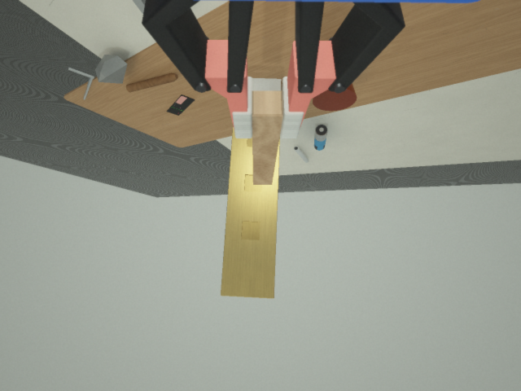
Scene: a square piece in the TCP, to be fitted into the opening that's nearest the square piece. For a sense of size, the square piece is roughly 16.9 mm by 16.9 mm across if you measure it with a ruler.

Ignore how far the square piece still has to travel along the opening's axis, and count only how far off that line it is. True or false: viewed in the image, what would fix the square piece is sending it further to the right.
False

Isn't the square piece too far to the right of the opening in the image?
Yes

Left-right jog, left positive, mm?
9.2 mm

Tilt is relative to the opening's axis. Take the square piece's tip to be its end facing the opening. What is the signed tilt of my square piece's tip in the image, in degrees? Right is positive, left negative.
-2°

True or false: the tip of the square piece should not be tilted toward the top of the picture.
False

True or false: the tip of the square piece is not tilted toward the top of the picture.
True

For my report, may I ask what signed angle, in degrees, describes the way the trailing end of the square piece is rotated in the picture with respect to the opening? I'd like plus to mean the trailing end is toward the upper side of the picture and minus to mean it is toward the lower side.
+8°
